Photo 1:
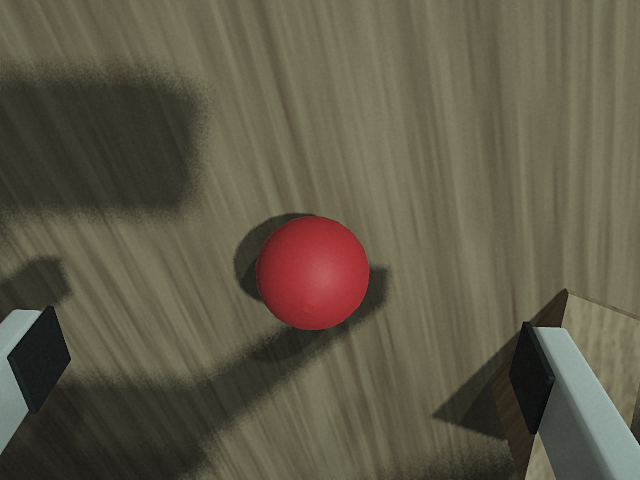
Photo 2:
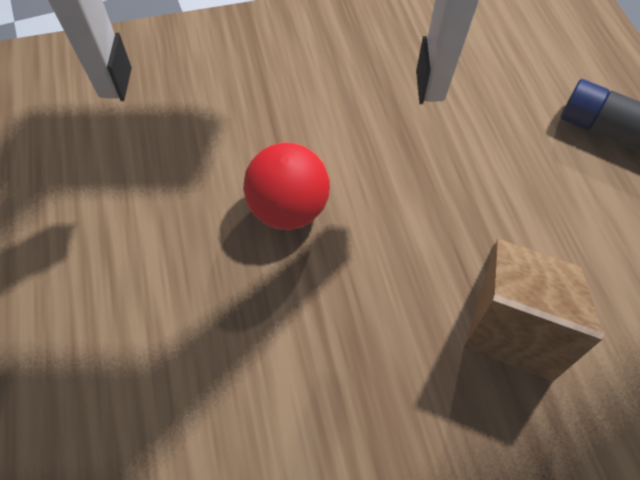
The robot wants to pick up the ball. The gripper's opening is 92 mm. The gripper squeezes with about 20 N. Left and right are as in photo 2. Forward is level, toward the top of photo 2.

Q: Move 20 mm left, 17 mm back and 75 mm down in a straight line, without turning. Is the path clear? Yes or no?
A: No
